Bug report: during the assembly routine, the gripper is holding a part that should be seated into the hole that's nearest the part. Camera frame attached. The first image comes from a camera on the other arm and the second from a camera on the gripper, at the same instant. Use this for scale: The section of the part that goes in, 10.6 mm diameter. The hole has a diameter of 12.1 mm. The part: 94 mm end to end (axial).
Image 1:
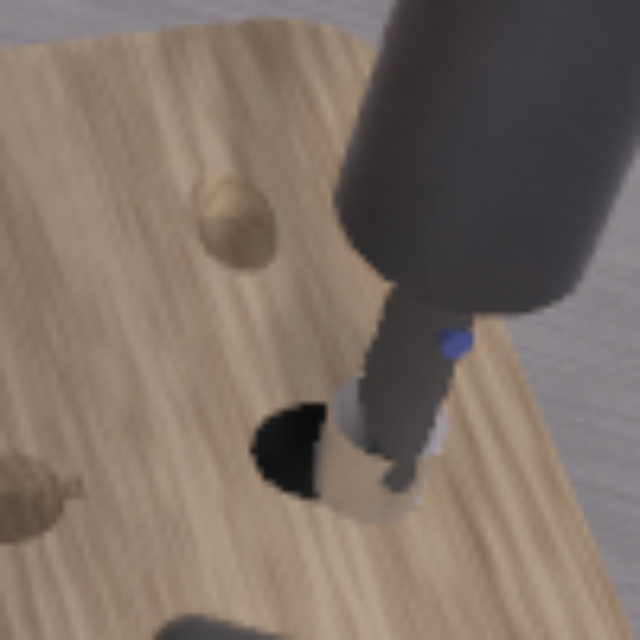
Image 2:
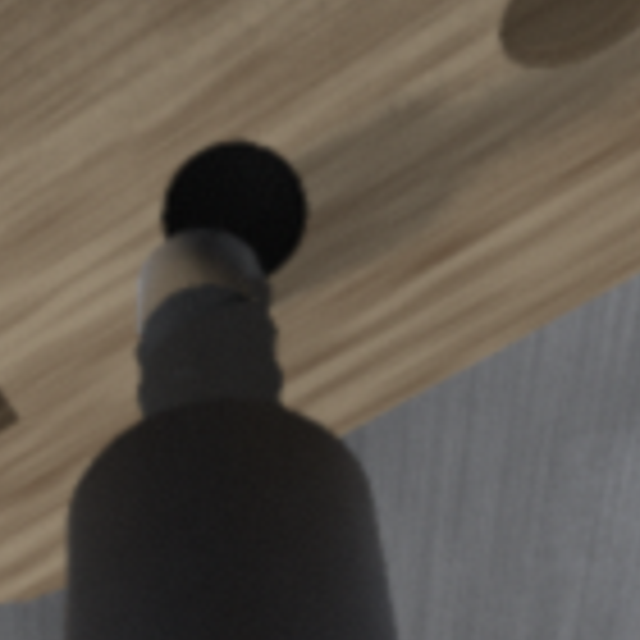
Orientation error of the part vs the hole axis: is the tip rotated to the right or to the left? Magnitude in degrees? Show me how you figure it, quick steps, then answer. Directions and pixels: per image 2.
Tip at (199, 285)
30 mm back along its center line: (217, 506)
If it were straight, that would be at (197, 457)
The difference has a component of 19.1 px to the right
At about 13.92 px/mm, that's 19.1 / 13.92 = 1.4 mm
Its tail end leans asin(1.4 / 30) = 3° that way, so its tip points to the left
Answer: Left, 3°
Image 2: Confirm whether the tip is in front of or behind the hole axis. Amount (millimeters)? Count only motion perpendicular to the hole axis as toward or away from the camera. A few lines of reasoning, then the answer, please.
Image 2: tip at (199, 285), hole at (234, 216)
Image 1: tip at (365, 482), hole at (316, 451)
Let g be the gap along the axis, d the offset away from image 2's camera, and s the offset to the right in image 2
s ≈ -2.9 mm
In image 2 it looks 5.2 mm out along the axis: 0.35 g + 0.94 d + 0.03 s = 5.2
In image 1 it looks -2.1 mm out along the axis: 0.68 g - 0.11 d + 0.73 s = -2.1
Solving: g = 0.9 mm, d = 5.3 mm
Answer: Behind, 5.3 mm
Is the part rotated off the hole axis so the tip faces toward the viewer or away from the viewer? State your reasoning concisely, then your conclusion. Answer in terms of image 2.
If it were straight, the part would be seen about 23° from end-on
It's seen about 30° from end-on
Its tail end leans 30 - 23 = 7° away from the viewer, so its tip points toward the viewer
Answer: Toward
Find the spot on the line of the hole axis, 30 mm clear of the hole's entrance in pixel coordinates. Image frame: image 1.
(348, 211)
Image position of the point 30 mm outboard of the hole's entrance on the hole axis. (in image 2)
(238, 379)
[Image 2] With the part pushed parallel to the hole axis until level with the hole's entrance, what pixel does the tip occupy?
(199, 281)
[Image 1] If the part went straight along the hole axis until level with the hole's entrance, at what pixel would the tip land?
(364, 488)
